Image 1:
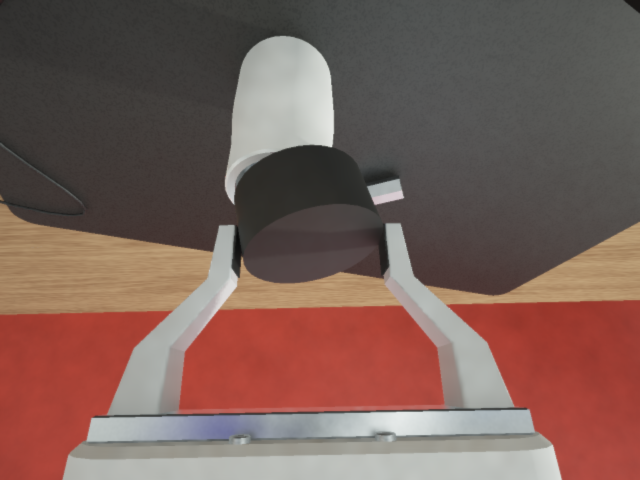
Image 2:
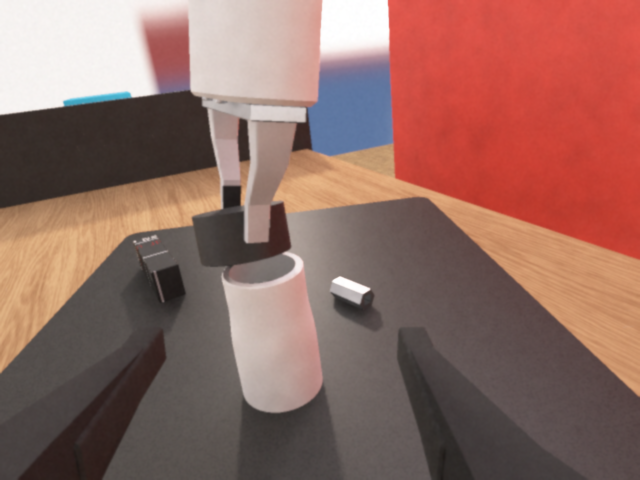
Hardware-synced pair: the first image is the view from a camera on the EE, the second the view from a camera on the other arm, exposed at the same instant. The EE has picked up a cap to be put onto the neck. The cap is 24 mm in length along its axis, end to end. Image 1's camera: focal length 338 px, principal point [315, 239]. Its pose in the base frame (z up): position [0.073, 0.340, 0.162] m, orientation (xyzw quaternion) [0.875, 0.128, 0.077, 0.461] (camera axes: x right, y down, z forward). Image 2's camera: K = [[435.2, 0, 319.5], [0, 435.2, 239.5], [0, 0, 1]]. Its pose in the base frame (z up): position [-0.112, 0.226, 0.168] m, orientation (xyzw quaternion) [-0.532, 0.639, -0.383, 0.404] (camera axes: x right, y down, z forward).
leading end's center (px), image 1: [299, 194]
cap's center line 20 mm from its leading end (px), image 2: [239, 216]
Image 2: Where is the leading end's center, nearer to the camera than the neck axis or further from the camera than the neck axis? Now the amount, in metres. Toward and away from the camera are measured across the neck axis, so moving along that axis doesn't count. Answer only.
further, 0.007 m
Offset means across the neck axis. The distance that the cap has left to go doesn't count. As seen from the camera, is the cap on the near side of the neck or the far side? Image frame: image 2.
far
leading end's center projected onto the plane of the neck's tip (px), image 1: [299, 182]
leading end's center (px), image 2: [247, 254]
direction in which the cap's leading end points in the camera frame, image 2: [0.16, 0.97, 0.16]
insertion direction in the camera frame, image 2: [0.11, 0.92, 0.38]
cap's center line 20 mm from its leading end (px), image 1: [312, 239]
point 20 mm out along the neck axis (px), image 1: [277, 234]
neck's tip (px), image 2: [262, 267]
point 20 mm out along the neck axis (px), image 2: [255, 231]
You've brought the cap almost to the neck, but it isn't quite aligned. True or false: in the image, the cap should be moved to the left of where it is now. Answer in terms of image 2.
False
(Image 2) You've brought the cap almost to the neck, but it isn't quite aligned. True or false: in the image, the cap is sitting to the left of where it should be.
True
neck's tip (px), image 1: [279, 192]
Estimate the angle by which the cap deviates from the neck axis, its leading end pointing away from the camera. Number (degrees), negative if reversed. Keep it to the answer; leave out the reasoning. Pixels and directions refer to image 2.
-13
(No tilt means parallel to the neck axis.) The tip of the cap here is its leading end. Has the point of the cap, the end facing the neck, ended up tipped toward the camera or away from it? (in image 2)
Toward the camera
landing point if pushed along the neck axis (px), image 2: [248, 264]
